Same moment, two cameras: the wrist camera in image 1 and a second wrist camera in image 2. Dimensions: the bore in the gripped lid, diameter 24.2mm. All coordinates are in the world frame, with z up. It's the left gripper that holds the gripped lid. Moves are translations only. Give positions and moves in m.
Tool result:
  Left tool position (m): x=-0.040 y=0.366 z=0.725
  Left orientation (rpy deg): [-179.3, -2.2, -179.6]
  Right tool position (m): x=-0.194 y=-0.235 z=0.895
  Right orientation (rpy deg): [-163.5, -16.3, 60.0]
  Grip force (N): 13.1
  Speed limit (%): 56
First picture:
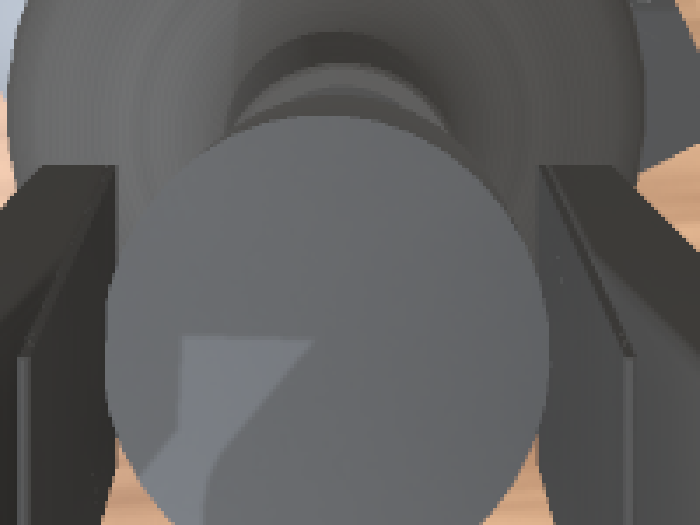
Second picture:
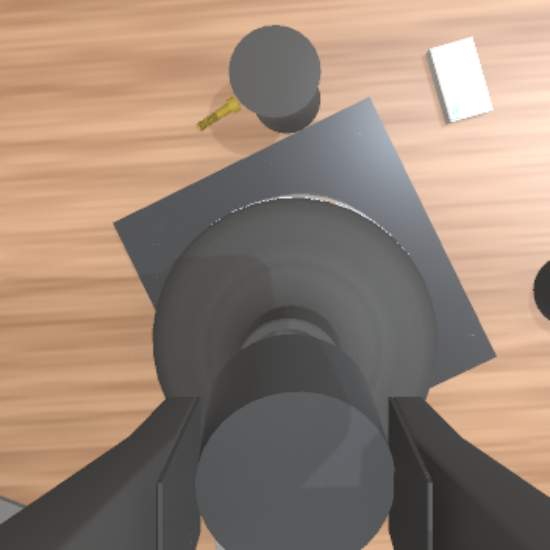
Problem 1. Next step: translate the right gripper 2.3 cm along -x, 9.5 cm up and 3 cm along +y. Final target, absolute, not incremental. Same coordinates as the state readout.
x=-0.217 y=-0.205 z=0.990
